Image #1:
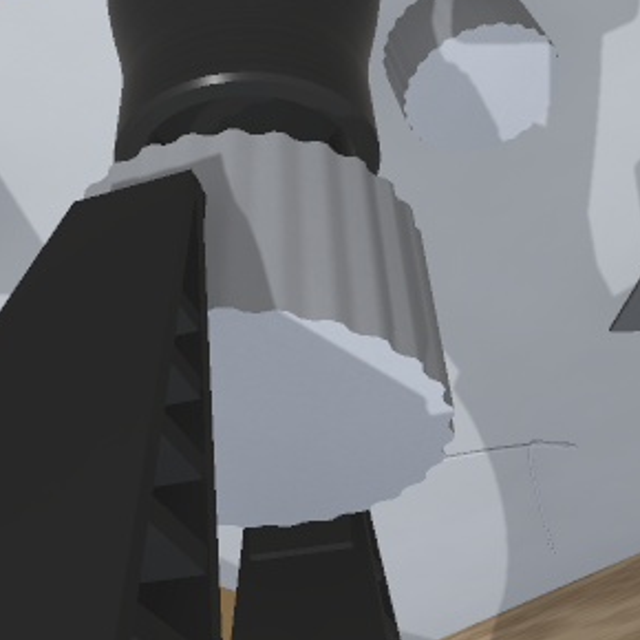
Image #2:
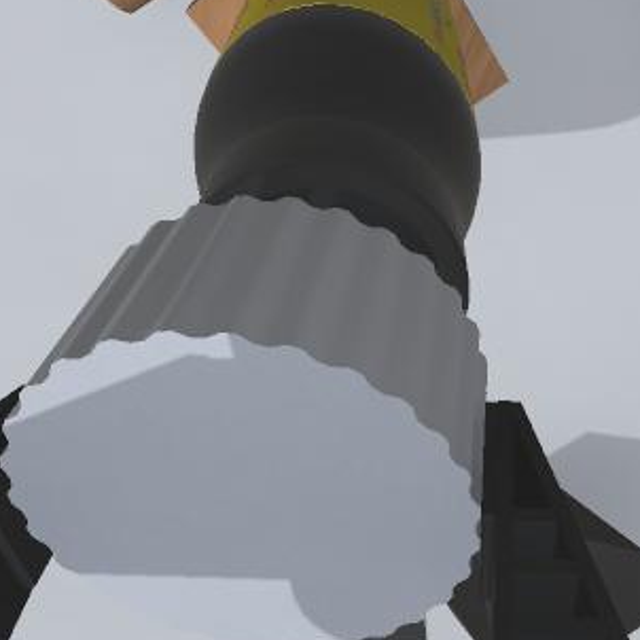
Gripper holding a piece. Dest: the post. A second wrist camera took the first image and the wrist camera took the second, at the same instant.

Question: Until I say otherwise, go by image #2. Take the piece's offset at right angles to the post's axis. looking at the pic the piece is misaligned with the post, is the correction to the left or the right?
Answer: to the right

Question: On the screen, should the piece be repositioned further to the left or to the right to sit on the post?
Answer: It should be repositioned further to the right.

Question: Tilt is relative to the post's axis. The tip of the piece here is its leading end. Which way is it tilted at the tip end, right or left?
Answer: right
